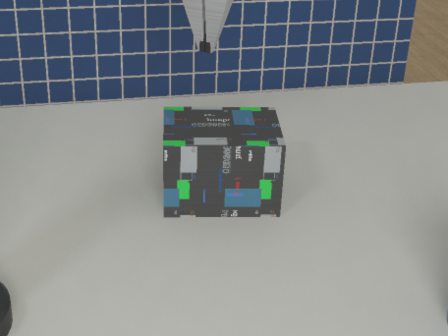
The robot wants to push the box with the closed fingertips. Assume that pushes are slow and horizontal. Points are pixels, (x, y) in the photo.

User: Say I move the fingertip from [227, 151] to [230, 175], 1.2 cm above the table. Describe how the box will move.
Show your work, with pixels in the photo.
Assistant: In the photo, it goes mostly down.
The center of mass is at [220, 160]. Projected to the push's height, it's at [219, 183].
The push's line passes right of the center of mass.
Pushing down, right of the center of mass, turns it clockwise.
Answer: It slides, and turns clockwise by about 25° (seen from above).
